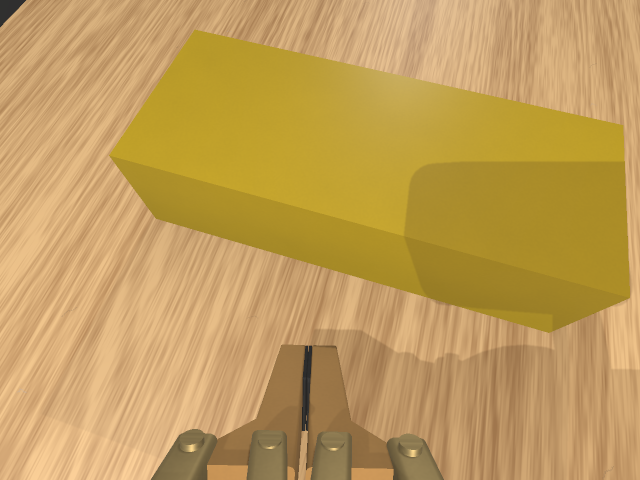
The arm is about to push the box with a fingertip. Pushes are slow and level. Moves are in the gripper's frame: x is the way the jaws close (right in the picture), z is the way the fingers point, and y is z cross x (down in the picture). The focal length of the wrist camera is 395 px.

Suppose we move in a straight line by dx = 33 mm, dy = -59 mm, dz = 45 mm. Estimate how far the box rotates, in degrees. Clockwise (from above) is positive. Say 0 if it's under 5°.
-23

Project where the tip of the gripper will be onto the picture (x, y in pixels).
[398, 174]

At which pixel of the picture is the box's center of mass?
[366, 176]

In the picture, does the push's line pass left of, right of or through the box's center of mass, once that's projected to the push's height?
Right of it

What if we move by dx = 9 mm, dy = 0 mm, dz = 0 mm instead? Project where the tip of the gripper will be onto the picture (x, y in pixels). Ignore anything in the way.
[336, 369]

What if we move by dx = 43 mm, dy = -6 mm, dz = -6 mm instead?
[453, 364]

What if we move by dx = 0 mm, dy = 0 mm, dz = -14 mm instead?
[306, 395]

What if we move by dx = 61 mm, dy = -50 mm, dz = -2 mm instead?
[525, 215]
